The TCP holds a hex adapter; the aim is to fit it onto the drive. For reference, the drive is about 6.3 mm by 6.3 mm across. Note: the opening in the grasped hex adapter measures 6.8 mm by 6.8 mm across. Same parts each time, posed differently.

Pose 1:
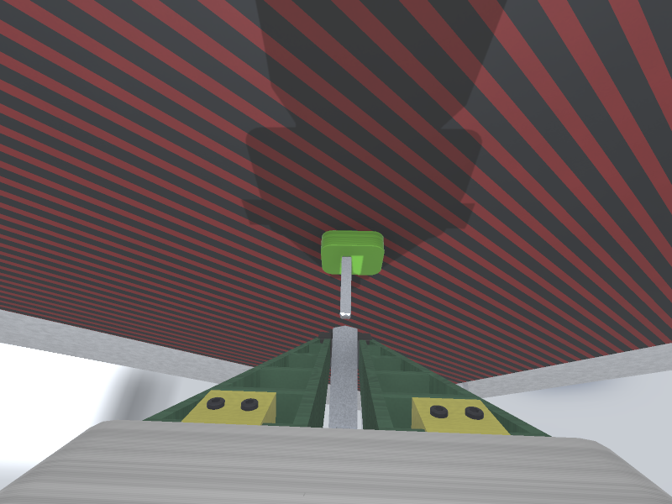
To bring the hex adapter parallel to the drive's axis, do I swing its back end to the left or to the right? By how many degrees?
0 degrees
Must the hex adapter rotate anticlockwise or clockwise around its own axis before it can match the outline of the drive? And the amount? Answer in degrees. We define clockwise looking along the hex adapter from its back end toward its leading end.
0 degrees
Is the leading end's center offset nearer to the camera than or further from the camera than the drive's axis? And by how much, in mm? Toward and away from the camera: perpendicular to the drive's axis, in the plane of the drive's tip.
0.0 mm
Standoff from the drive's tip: 7.9 mm

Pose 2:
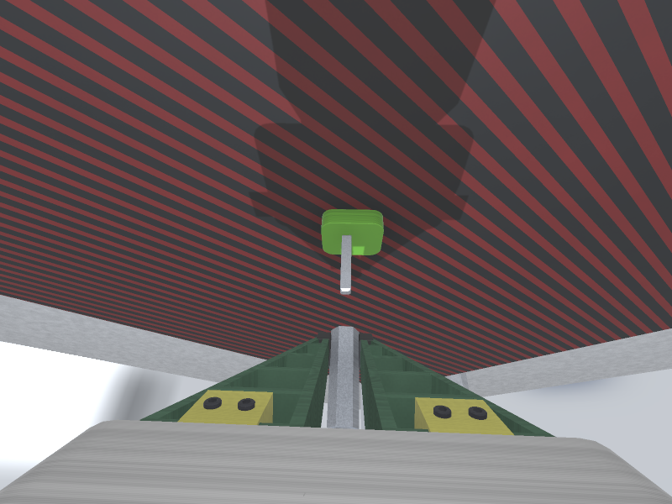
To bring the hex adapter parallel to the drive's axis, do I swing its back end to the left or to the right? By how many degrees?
0 degrees
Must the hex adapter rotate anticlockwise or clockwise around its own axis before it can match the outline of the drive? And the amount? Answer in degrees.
Clockwise, 25 degrees
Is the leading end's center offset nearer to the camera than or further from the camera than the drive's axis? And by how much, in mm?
Further, 5.5 mm
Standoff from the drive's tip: 21.1 mm

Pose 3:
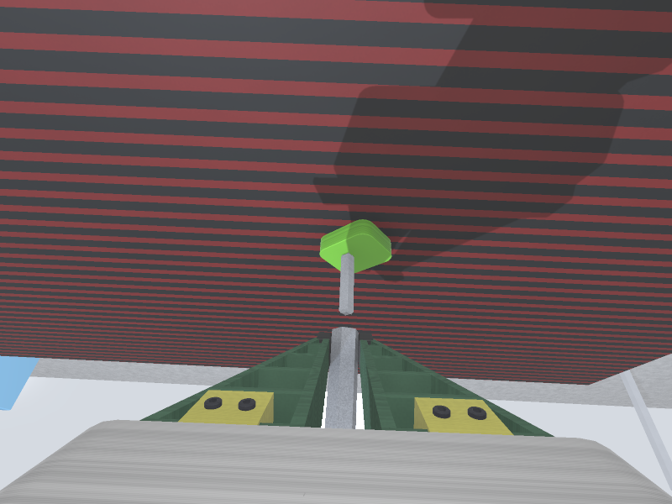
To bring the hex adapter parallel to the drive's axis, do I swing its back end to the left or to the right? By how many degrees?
Right, 2 degrees
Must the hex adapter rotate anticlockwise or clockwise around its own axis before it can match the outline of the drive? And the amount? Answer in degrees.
Anticlockwise, 23 degrees
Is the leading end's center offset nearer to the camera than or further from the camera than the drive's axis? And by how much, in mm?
0.0 mm
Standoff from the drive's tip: 10.7 mm

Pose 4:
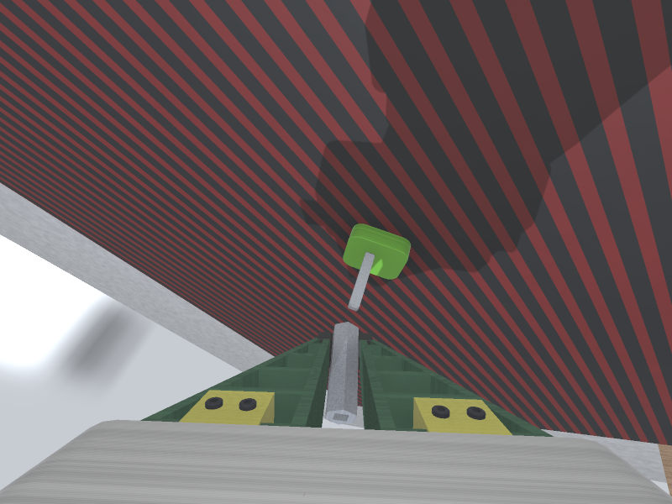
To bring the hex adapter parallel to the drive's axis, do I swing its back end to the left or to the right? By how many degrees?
Left, 12 degrees
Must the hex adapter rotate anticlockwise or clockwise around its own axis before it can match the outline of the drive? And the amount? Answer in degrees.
Clockwise, 3 degrees
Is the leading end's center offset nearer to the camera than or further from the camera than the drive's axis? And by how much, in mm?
Further, 2.0 mm
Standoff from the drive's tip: 13.3 mm

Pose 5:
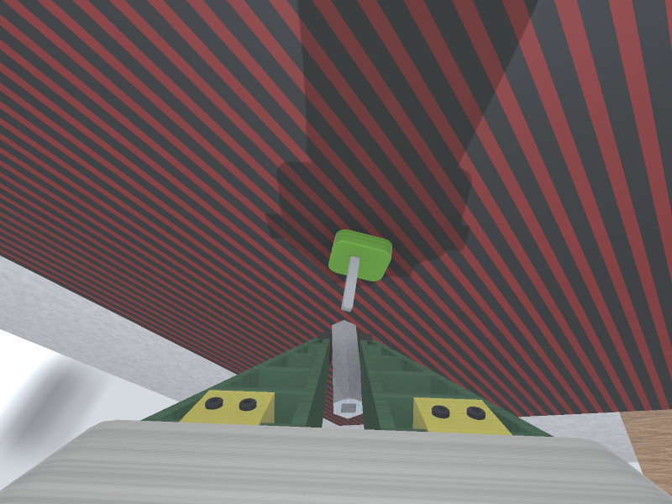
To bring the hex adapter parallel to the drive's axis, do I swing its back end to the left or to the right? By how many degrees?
Left, 9 degrees
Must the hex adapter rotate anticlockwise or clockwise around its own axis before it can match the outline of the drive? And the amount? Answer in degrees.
Clockwise, 11 degrees
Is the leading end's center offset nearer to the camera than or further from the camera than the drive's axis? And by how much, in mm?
Nearer, 1.7 mm
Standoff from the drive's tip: 14.8 mm

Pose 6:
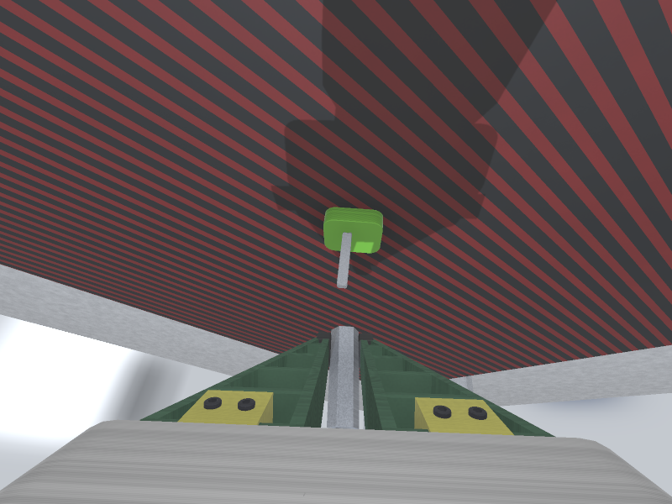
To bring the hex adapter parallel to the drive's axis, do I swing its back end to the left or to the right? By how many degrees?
Left, 4 degrees
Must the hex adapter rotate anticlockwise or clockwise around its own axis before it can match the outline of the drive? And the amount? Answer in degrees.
Clockwise, 23 degrees
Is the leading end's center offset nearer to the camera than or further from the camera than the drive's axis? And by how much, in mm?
Nearer, 2.1 mm
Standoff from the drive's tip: 29.1 mm
